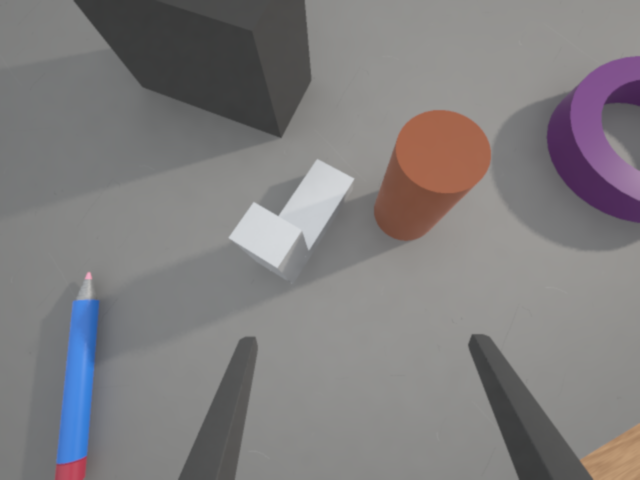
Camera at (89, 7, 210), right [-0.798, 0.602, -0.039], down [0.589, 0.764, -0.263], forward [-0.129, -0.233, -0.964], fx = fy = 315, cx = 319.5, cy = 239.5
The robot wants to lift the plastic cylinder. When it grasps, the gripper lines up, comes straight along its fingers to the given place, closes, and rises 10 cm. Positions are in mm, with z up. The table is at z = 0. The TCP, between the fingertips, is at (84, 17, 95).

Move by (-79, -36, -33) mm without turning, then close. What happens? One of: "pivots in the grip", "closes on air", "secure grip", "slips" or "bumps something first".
secure grip

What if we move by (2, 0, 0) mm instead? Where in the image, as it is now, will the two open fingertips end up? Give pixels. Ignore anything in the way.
(252, 345) and (466, 342)

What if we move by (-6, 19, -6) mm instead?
(304, 374) and (513, 373)

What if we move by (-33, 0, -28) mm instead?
(332, 291) and (499, 289)

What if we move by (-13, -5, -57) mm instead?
(297, 313) and (436, 311)

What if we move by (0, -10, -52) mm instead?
(269, 321) and (412, 319)

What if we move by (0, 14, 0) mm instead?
(280, 377) and (500, 375)
